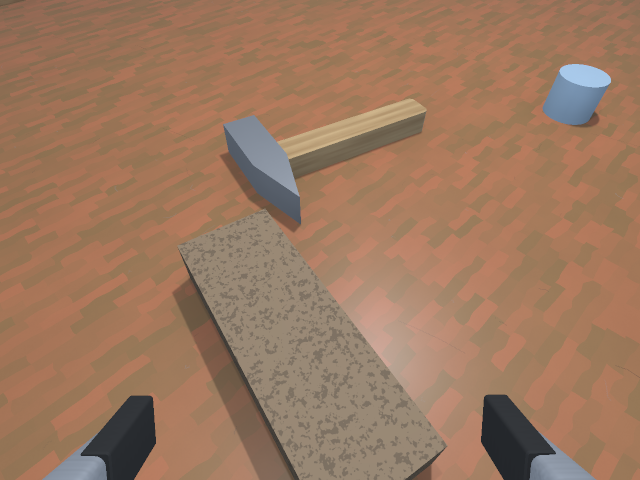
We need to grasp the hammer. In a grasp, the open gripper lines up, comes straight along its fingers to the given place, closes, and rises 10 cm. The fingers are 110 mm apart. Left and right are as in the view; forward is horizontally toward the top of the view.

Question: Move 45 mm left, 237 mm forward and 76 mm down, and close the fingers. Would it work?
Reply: Yes.

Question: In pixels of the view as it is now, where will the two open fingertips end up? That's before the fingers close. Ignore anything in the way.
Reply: (202, 159) and (330, 159)

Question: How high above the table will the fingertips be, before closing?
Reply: 12 mm

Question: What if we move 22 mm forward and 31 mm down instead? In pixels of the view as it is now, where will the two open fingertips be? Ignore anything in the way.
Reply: (191, 388) and (446, 387)

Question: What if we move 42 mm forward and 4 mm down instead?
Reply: (185, 315) and (452, 314)

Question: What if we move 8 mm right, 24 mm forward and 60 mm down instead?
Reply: (221, 407) and (446, 406)

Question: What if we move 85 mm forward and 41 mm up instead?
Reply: (180, 163) and (457, 163)
